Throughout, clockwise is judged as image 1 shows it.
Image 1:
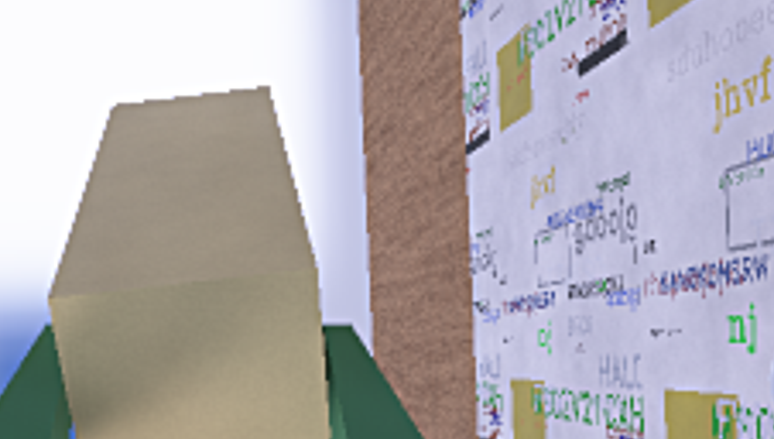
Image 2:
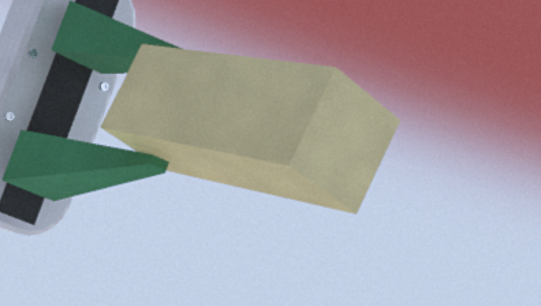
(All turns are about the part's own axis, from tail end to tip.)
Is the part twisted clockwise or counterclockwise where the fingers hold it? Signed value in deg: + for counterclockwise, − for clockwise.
7.0
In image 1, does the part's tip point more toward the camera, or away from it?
away
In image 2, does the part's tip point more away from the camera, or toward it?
toward
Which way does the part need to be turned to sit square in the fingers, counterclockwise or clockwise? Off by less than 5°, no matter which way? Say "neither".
clockwise
